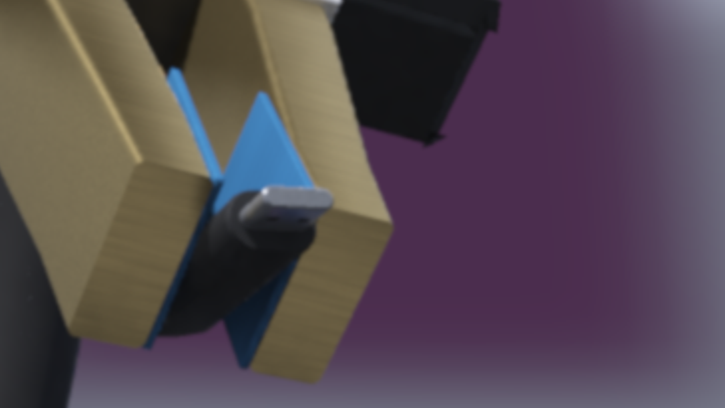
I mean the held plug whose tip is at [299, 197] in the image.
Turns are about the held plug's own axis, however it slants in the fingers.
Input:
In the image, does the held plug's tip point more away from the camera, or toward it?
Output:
Toward

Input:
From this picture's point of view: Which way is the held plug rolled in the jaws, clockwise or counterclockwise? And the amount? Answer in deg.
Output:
Counterclockwise, 9°

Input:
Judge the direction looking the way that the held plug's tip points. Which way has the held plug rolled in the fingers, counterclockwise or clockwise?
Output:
Clockwise
